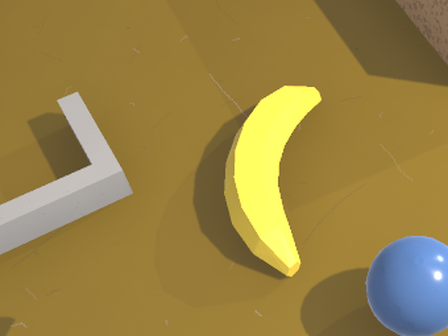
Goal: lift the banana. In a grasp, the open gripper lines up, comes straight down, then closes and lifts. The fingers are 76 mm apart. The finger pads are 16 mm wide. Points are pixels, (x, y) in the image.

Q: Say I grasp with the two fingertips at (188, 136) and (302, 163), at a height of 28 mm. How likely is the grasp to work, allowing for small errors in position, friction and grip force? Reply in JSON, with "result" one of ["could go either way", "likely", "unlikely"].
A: {"result": "unlikely"}
